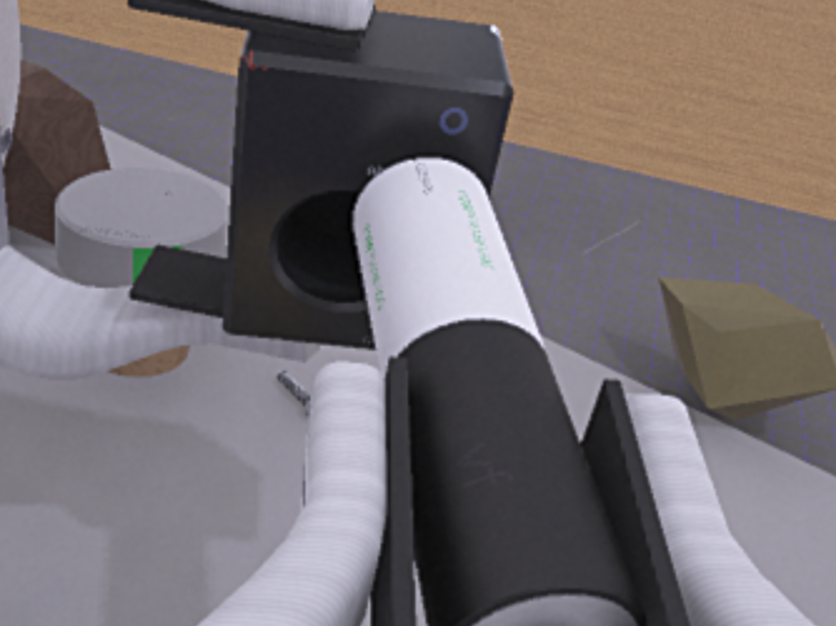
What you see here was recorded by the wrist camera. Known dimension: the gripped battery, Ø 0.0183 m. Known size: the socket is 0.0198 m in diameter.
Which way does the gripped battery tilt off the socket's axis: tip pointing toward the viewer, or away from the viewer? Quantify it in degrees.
Toward, 1 deg
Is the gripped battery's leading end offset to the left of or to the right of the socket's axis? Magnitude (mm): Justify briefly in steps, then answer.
Tip at (420, 215), socket at (344, 253)
Gap along the axis ≈ 5.2 mm
Pushed straight in, it lands at (419, 194)
Its miss has a component of 75.7 px to the right
Scale that way ≈ 7.08 px/mm
Offset = 75.7 / 7.08 = 10.7 mm
Answer: Right, 10.7 mm
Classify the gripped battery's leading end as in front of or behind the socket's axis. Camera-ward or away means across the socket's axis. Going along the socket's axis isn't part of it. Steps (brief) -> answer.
Tip at (420, 215), socket at (344, 253)
Gap along the axis ≈ 5.2 mm
Pushed straight in, it lands at (419, 194)
Its miss has a component of 58.6 px toward the viewer
Scale that way ≈ 5.88 px/mm
Offset = 58.6 / 5.88 = 10.0 mm
Answer: In front
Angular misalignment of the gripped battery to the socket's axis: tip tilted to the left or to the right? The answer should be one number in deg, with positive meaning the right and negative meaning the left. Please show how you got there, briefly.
Tip at (420, 215)
50 mm back along its center line: (503, 512)
If it were straight, that would be at (439, 506)
The difference has a component of 64.6 px to the right
At about 10.56 px/mm, that's 64.6 / 10.56 = 6.1 mm
Its tail end leans asin(6.1 / 50) = 7° that way, so its tip points to the left
Answer: -7
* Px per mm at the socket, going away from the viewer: 5.6
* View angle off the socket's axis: 36 deg
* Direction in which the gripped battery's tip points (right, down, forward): [-0.11, -0.60, 0.79]
